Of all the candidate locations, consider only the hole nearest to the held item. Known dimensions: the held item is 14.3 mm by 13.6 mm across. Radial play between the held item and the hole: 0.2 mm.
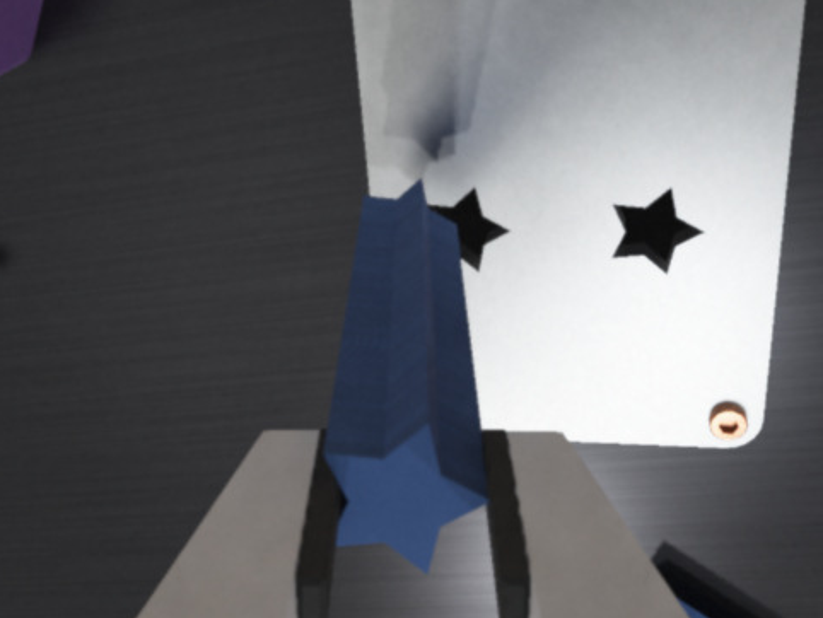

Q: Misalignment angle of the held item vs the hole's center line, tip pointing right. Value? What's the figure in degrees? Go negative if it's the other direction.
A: -7
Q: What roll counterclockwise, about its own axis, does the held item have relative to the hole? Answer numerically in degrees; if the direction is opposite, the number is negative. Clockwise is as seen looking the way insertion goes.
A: -4
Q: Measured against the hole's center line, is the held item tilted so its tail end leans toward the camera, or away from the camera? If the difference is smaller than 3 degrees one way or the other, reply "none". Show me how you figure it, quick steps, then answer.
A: If it were straight, the held item would be seen about 26° from end-on
It's seen about 17° from end-on
Its tail end leans 26 - 17 = 9° toward the camera, so its tip points away from the camera
Answer: toward
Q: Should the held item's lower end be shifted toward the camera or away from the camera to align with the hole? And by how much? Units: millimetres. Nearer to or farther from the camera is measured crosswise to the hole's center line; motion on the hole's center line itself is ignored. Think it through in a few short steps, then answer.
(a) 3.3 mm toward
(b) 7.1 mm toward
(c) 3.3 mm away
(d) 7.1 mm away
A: Tip at (405, 224), hole at (462, 230)
Gap along the axis ≈ 12.4 mm
Pushed straight in, it lands at (420, 193)
Its miss has a component of 19.3 px toward the camera
Scale that way ≈ 5.8 px/mm
Offset = 19.3 / 5.8 = 3.3 mm
Answer: c
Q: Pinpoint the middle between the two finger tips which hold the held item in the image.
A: (413, 446)
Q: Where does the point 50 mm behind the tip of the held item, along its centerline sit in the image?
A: (402, 364)
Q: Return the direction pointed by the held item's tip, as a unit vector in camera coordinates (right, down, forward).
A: [0.00, -0.39, 0.92]
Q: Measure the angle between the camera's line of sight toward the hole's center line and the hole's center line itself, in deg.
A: 25 degrees
